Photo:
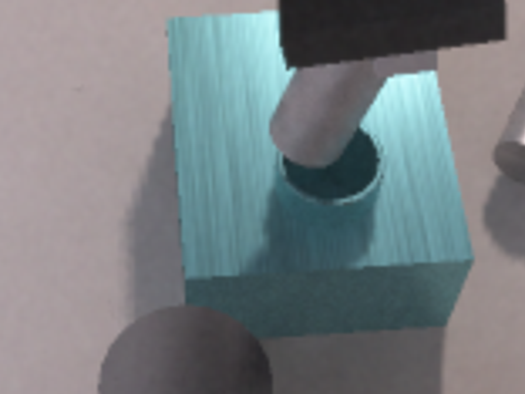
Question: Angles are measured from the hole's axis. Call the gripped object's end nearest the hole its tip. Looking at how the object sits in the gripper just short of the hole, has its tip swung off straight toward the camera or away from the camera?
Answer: Its tip has swung 5° toward the camera.
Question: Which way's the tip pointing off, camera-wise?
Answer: Toward the camera.
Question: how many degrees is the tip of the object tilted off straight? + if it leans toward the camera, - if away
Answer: +5°
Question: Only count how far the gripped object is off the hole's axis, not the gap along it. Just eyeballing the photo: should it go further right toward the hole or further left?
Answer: It should go further right.
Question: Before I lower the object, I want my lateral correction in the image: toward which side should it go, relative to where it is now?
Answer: The right.
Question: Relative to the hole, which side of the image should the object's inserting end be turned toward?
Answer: Right
